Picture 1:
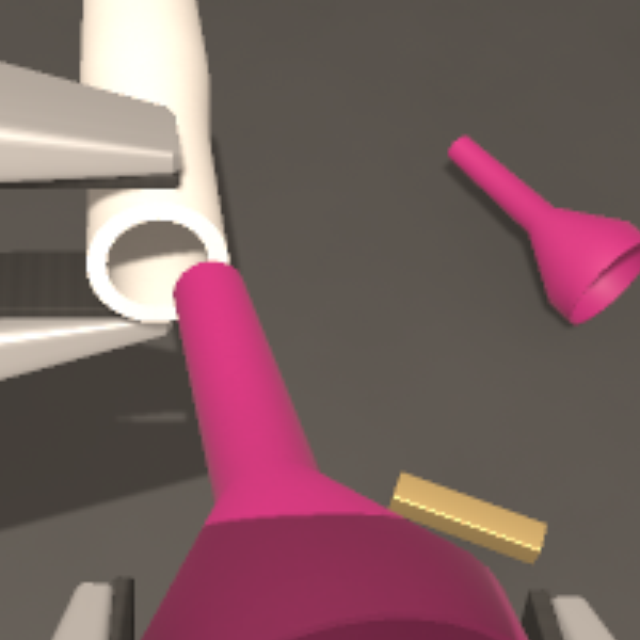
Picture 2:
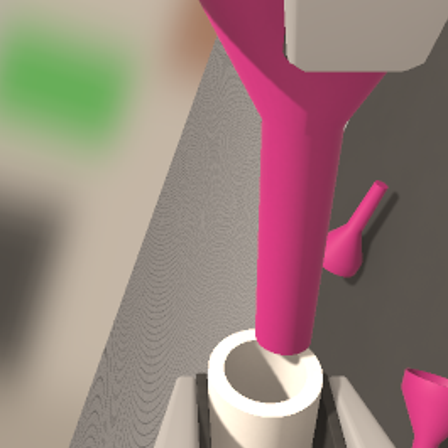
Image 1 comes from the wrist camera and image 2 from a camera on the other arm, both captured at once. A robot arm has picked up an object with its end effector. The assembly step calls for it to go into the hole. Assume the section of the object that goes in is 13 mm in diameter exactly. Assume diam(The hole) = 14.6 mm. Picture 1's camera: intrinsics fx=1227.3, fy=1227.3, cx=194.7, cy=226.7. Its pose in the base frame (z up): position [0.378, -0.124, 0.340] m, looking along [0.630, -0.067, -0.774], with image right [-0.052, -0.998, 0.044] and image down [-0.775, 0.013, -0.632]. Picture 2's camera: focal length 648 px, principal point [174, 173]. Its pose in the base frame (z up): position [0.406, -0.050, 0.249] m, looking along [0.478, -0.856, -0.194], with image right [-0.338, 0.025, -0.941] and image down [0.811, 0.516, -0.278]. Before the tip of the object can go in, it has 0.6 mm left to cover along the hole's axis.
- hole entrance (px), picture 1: [157, 264]
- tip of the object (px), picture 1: [208, 291]
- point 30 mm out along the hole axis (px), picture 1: [166, 397]
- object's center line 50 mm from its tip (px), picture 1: [284, 545]
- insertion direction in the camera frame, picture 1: [-0.06, -0.52, 0.85]
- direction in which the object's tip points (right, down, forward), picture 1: [-0.16, -0.51, 0.84]
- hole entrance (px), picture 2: [265, 369]
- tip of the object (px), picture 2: [282, 336]
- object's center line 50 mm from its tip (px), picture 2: [306, 80]
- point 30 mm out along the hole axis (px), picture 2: [279, 234]
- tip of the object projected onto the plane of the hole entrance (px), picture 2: [282, 338]
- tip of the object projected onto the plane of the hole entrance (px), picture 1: [208, 288]
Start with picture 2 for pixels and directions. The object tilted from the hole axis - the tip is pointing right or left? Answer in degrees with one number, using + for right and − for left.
1
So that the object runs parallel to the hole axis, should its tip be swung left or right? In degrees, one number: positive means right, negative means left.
-1
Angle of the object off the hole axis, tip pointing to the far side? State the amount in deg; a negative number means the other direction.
-5
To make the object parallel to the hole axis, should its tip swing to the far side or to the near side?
far side
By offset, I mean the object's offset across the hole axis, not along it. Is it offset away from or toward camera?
Away
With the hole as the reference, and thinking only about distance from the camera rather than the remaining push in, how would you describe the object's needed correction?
Closer to the camera
